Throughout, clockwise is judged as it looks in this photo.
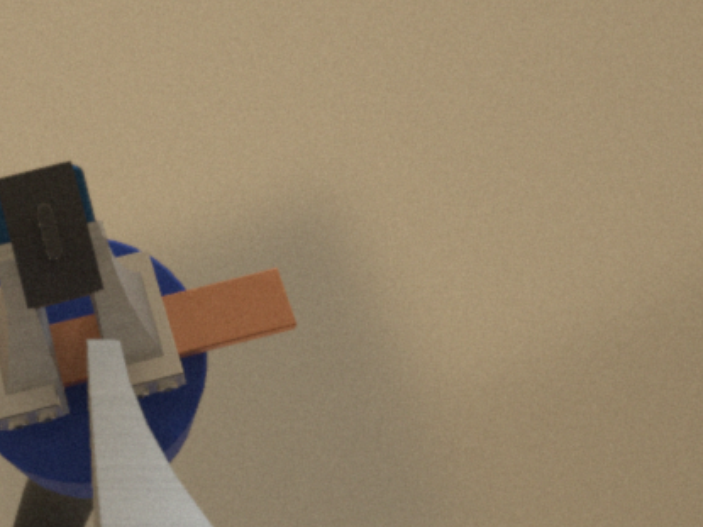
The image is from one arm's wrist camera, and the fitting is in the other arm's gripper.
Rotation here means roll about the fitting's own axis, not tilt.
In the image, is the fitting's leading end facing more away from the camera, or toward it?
toward
